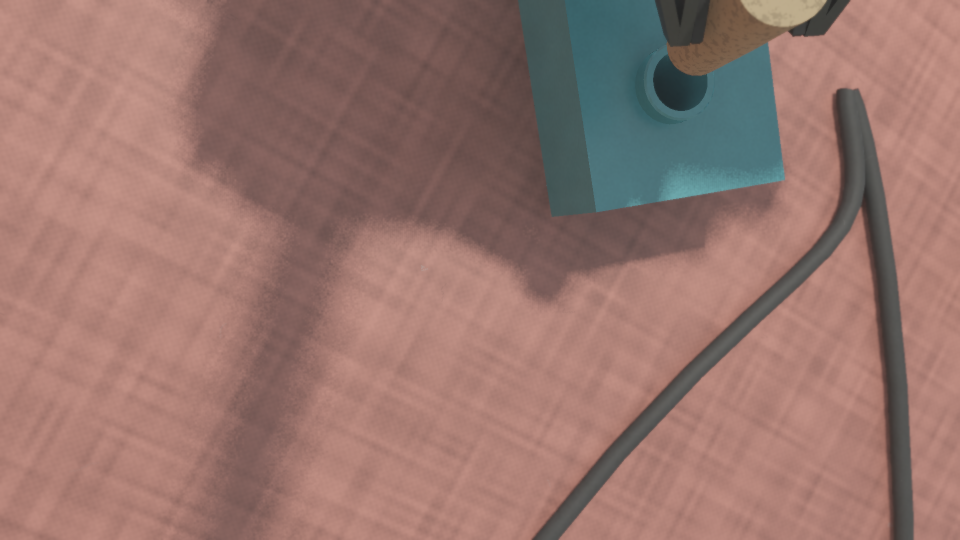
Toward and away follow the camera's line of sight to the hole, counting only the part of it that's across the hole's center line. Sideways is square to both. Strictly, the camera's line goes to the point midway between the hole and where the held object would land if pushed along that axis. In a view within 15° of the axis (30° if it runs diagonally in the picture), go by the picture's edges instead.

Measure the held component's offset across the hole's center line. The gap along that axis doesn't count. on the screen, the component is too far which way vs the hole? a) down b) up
b

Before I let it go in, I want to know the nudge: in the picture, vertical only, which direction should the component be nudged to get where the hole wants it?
Down

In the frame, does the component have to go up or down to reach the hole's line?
It has to go down in the frame.

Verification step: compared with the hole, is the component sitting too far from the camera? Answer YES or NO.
NO

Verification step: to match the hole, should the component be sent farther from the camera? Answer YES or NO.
YES

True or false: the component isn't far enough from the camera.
True

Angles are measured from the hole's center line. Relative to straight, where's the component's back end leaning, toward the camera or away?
It's leaning toward the camera.

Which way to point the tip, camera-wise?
Toward the camera.

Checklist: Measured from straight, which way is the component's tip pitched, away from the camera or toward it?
The tip is pitched 8° away from the camera.
